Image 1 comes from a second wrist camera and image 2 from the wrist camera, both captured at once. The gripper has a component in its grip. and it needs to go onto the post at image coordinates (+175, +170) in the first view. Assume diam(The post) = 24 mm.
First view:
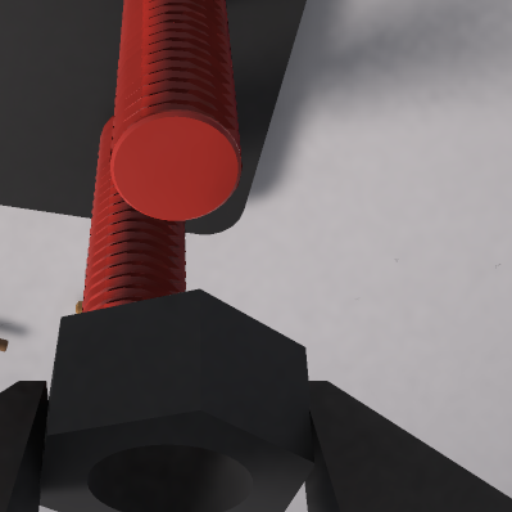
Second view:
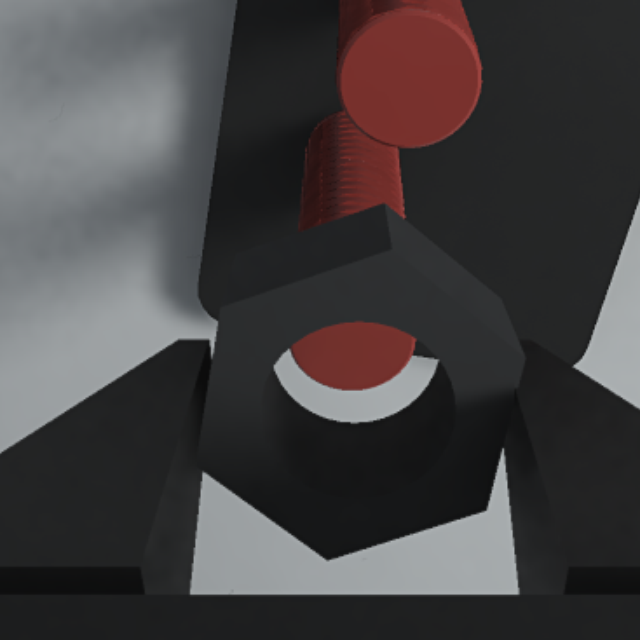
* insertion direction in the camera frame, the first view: [0.00, -0.65, 0.76]
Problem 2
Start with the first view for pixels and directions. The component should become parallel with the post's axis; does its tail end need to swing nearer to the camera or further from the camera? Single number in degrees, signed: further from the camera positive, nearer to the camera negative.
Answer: -10
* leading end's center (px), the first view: [172, 369]
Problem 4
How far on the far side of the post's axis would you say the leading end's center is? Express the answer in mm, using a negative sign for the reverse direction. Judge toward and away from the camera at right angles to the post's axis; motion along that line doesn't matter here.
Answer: 18.8
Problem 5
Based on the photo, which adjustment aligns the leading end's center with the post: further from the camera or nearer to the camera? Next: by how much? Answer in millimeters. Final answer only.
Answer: 18.8 mm nearer
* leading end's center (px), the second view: [355, 346]
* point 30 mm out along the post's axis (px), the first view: [176, 285]
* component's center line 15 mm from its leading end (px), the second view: [357, 393]
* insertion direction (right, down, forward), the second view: [0.00, -0.45, 0.89]
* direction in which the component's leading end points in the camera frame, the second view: [-0.02, -0.29, 0.96]
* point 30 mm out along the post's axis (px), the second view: [351, 450]
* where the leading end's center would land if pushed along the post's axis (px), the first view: [172, 253]
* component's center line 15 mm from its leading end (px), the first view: [170, 452]
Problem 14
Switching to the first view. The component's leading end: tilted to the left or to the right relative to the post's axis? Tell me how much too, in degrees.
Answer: 1° right
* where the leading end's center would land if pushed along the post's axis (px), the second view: [355, 248]
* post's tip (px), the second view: [351, 340]
